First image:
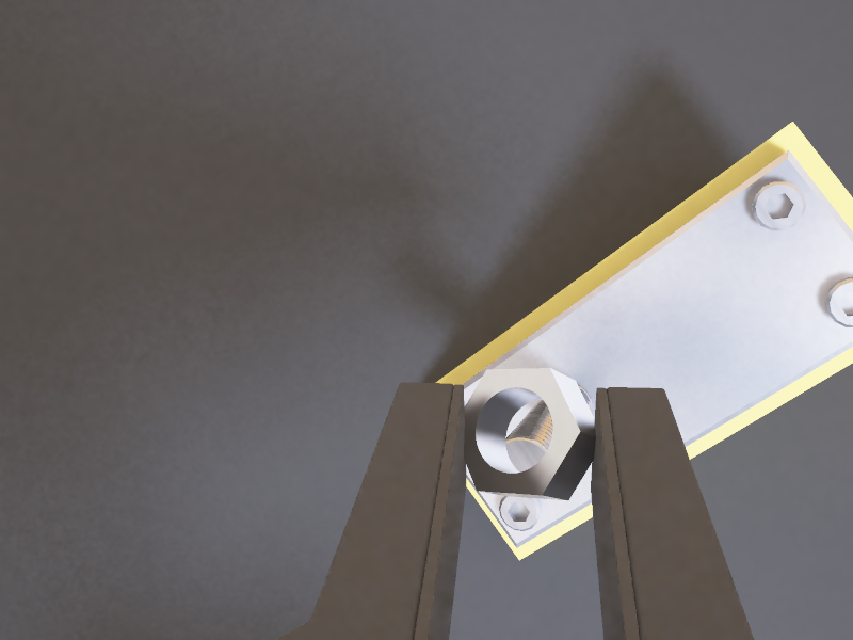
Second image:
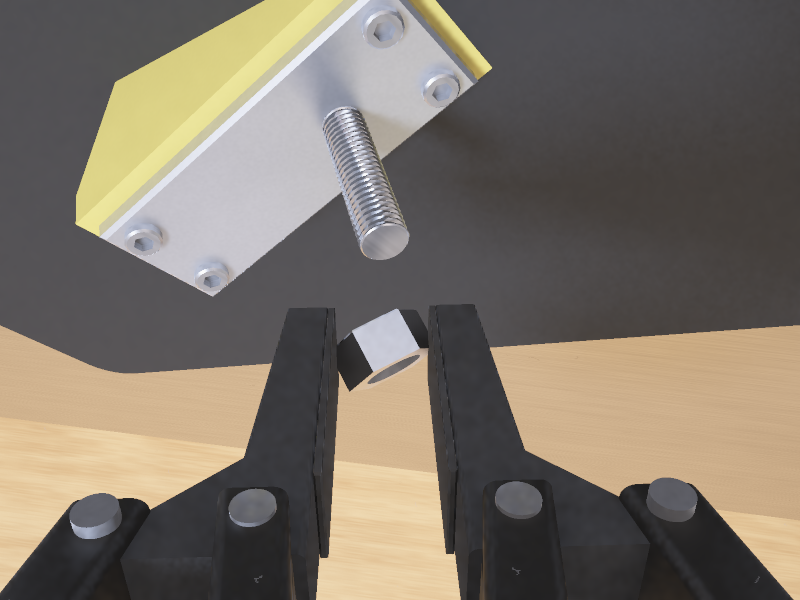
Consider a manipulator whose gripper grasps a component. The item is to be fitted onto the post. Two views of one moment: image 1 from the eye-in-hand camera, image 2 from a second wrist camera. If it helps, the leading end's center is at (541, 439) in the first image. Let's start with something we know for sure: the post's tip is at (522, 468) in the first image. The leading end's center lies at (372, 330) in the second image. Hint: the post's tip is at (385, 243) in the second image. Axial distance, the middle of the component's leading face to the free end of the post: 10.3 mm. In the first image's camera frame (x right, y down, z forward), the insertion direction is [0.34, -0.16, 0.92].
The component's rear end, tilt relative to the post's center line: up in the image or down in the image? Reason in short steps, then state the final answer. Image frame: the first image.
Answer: Leading end at (541, 439)
10 mm back along its center line: (498, 425)
If it were straight, that would be at (519, 468)
The difference has a component of 37.4 px up in the image
At about 9.7 px/mm, that's 37.4 / 9.7 = 3.9 mm
Its rear end leans asin(3.9 / 10) = 23° that way, so its leading end points down in the image
Answer: Up
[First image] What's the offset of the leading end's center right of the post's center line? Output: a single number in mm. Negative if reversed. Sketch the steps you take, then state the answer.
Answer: Leading end at (541, 439), post at (522, 468)
Gap along the axis ≈ 10.3 mm
Pushed straight on, it lands at (560, 414)
Its miss has a component of 36.7 px right
Scale that way ≈ 8.09 px/mm
Offset = 36.7 / 8.09 = 4.5 mm
Answer: 4.5
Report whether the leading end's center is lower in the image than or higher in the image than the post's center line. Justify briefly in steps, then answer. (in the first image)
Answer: Leading end at (541, 439), post at (522, 468)
Gap along the axis ≈ 10.3 mm
Pushed straight on, it lands at (560, 414)
Its miss has a component of 57.8 px up in the image
Scale that way ≈ 7.84 px/mm
Offset = 57.8 / 7.84 = 7.4 mm
Answer: Higher
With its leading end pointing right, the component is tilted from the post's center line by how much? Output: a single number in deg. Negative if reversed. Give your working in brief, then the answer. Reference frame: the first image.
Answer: Leading end at (541, 439)
10 mm back along its center line: (498, 425)
If it were straight, that would be at (519, 468)
The difference has a component of 25.3 px left
At about 9.89 px/mm, that's 25.3 / 9.89 = 2.6 mm
Its rear end leans asin(2.6 / 10) = 15° that way, so its leading end points right
Answer: 15
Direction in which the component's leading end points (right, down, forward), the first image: [0.55, 0.25, 0.80]
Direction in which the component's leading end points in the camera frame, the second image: [-0.47, -0.86, 0.22]
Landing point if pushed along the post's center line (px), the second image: (357, 280)
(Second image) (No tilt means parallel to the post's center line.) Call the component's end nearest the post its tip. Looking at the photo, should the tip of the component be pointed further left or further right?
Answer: It should be pointed further right.
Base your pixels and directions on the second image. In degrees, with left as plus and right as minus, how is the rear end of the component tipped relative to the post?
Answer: -10°
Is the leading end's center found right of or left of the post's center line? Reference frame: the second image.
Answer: Left
